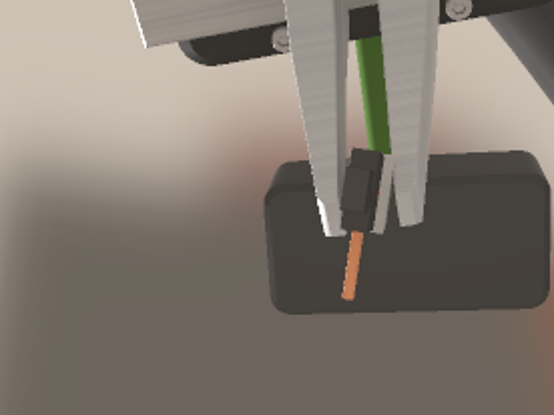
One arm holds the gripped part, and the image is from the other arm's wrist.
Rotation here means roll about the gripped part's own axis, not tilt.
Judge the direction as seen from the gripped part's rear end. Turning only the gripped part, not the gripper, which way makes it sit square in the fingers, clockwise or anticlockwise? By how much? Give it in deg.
17 degrees clockwise
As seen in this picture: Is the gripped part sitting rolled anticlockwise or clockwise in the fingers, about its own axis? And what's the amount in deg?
17 degrees clockwise
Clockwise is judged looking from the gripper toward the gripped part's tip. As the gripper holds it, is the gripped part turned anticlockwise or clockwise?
Anticlockwise
